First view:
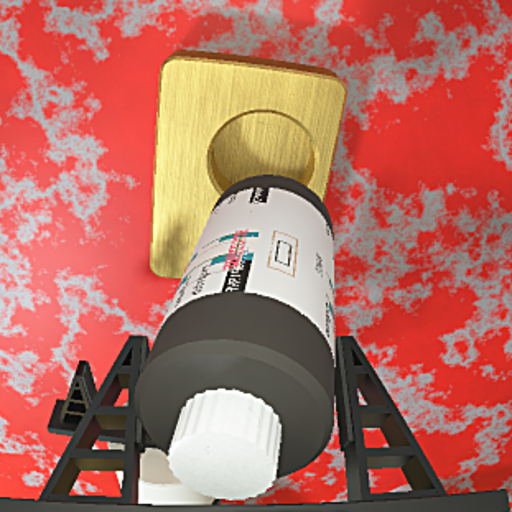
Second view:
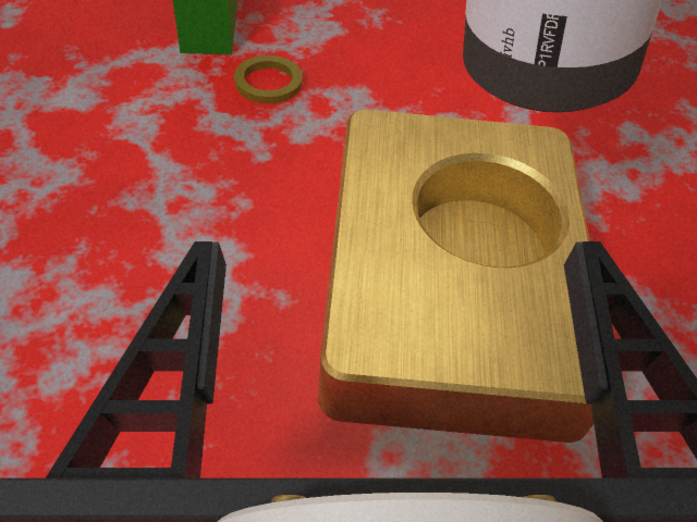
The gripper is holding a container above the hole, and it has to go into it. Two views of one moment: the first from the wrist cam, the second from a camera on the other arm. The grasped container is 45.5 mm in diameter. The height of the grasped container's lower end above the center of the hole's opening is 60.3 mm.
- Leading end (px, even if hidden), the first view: (271, 230)
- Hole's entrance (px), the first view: (263, 163)
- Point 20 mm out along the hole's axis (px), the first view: (264, 178)
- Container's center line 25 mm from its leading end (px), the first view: (264, 263)
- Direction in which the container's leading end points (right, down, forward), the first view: [0.19, -0.64, 0.75]
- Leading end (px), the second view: (549, 62)
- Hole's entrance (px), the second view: (490, 206)
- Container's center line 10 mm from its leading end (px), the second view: (555, 28)
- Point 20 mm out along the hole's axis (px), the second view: (504, 162)
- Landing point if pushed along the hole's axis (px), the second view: (497, 217)
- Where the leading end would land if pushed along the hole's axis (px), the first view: (266, 173)
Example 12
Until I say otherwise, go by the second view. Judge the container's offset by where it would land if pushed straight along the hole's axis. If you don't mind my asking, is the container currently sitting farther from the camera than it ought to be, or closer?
closer
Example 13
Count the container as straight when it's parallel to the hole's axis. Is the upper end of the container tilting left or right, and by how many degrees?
Left, 7 degrees
